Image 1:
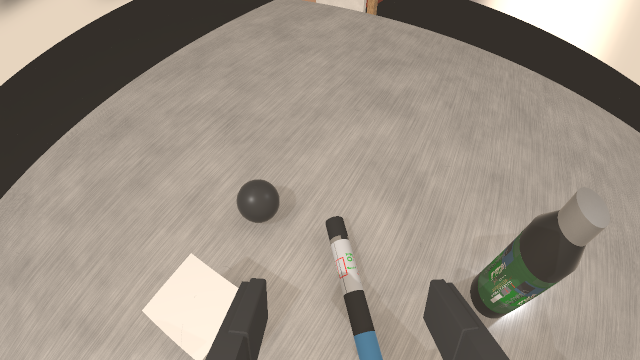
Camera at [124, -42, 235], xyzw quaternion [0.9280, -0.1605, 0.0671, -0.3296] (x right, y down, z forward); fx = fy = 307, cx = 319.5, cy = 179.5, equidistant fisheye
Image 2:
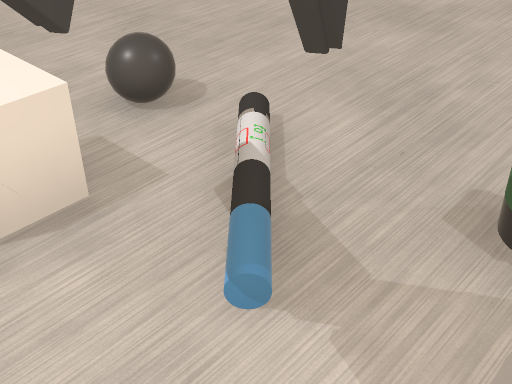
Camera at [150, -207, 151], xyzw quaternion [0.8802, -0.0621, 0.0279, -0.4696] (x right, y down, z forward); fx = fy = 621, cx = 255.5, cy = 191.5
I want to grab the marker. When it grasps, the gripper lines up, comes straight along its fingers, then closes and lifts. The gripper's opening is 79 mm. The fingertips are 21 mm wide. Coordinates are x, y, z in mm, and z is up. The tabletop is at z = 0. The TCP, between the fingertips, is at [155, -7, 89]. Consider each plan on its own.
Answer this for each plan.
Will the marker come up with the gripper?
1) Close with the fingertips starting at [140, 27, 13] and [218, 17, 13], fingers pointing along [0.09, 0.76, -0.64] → Yes.
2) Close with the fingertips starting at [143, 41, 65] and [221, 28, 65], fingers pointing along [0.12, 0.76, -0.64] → No.
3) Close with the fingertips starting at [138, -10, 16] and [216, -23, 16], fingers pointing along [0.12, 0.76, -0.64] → Yes.
